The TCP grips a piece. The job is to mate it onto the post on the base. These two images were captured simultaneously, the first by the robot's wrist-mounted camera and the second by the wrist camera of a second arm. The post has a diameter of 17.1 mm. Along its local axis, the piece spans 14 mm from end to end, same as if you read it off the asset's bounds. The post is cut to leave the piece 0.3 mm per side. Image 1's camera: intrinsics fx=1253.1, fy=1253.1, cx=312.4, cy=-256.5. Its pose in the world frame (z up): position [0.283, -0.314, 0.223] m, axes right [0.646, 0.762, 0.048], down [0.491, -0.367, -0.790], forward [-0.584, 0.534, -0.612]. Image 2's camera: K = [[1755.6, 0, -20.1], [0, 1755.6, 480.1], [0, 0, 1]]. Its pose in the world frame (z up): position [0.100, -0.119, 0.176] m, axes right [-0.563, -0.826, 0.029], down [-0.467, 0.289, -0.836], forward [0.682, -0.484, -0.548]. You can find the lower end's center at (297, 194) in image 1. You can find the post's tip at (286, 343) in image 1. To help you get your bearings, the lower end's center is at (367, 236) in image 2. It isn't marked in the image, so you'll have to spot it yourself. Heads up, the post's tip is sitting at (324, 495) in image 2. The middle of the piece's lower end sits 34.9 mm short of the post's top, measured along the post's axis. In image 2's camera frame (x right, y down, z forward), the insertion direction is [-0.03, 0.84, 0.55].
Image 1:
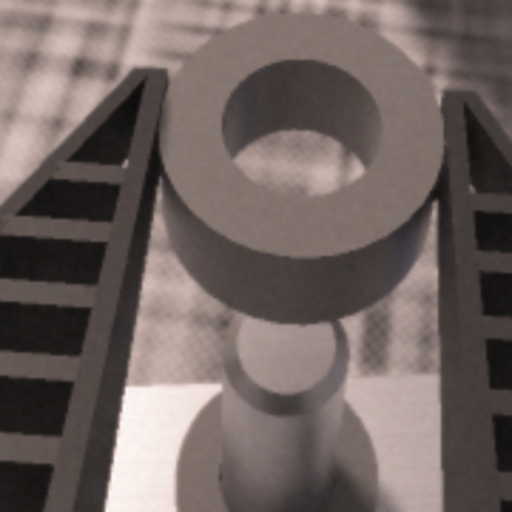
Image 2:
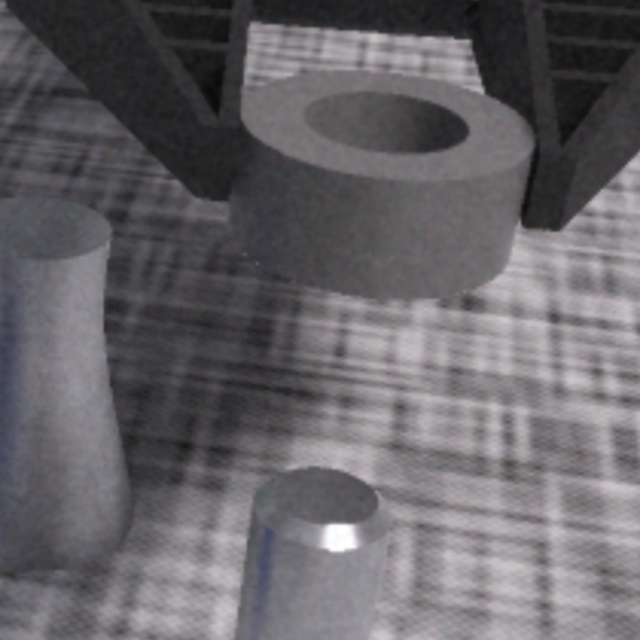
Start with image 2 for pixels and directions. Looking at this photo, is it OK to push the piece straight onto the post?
Yes. It's lined up and straight, so slide it straight on.
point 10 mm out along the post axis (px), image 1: (289, 304)
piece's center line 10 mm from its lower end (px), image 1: (300, 143)
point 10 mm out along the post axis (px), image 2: (336, 426)
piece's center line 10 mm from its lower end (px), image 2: (380, 153)
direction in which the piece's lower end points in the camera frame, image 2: [-0.03, 0.84, 0.55]
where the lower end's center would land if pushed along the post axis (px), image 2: (324, 495)
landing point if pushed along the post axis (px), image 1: (286, 343)
